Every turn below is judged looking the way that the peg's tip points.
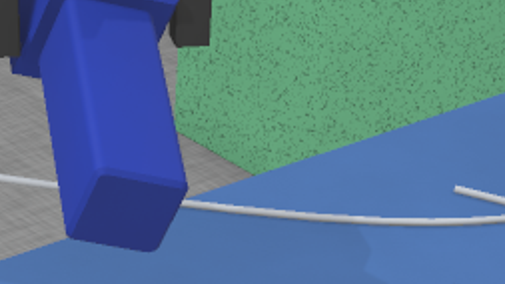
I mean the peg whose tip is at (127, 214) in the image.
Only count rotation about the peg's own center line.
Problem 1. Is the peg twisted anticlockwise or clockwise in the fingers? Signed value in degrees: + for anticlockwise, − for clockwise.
19
